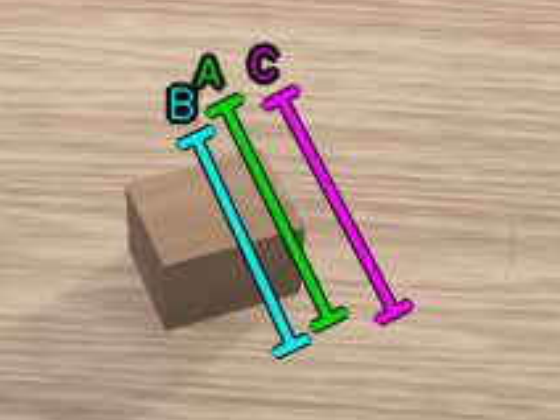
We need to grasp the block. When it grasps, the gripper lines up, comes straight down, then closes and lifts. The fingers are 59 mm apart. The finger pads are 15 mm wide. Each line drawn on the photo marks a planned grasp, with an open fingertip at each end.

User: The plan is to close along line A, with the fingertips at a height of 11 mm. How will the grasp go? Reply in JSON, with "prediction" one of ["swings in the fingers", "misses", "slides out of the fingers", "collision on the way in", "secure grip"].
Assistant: {"prediction": "secure grip"}
